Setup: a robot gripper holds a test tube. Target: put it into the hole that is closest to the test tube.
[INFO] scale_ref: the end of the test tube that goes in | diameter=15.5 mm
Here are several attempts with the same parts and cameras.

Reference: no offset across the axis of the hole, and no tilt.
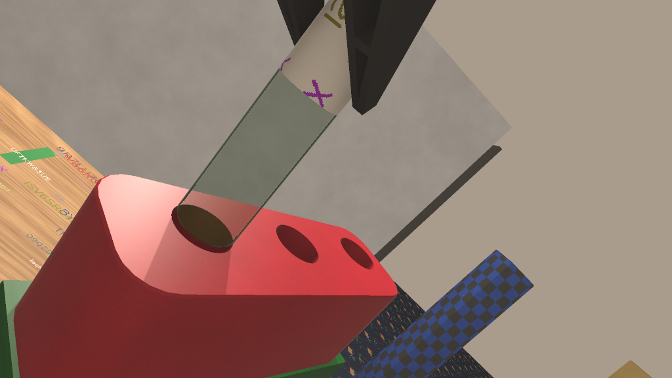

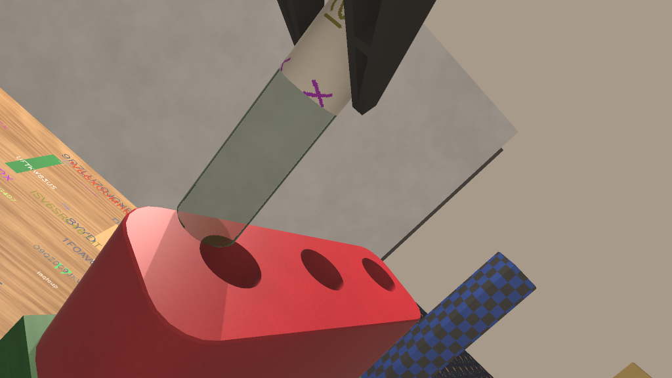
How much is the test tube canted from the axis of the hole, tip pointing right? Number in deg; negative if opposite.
0.0
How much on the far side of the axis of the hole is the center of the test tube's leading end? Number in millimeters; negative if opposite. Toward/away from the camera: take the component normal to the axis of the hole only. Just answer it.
5
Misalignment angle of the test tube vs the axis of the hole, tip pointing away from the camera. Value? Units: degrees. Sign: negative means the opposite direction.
0.0
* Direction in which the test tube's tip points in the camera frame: [-0.63, 0.73, 0.25]
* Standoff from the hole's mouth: 0 mm

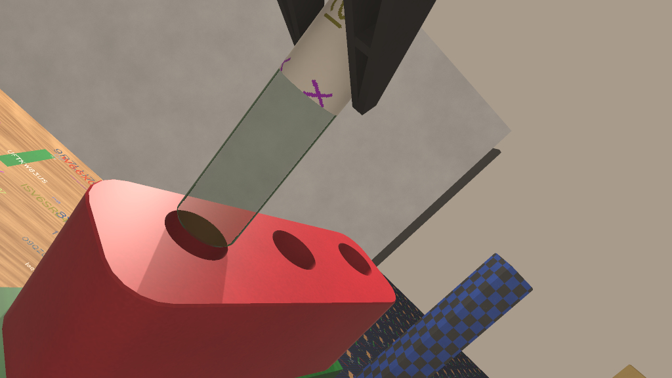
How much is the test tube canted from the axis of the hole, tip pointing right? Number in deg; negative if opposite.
0.2
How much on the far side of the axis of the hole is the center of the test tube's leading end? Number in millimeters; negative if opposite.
2
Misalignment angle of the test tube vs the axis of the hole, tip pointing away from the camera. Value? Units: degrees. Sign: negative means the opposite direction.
0.3
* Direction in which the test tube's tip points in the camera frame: [-0.63, 0.73, 0.25]
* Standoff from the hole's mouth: 2 mm
